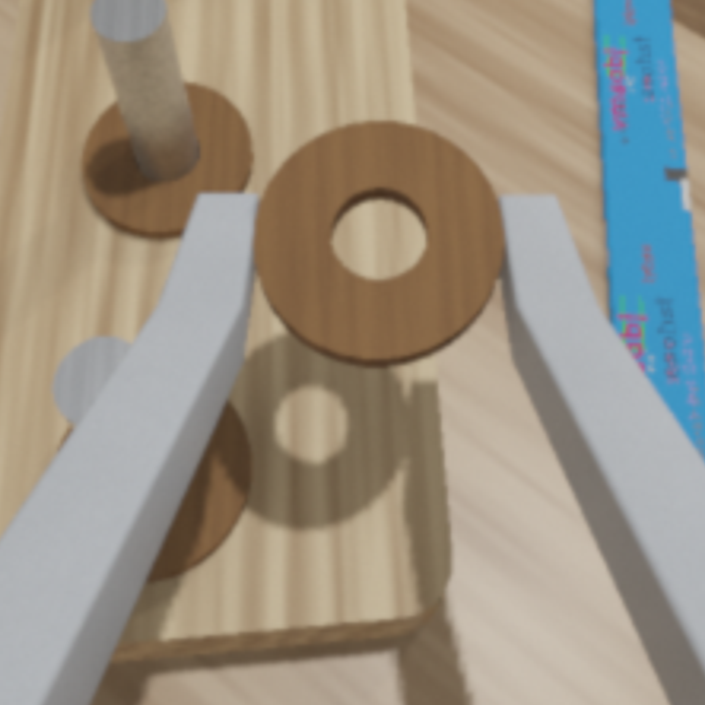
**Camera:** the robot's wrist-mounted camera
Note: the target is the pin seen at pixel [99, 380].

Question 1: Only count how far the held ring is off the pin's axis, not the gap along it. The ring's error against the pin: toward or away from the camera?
Away
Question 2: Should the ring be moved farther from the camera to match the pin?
No
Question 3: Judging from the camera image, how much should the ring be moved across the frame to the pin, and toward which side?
39.0 mm toward the left
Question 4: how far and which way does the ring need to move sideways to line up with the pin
39.0 mm left
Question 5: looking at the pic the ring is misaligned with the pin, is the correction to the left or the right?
to the left
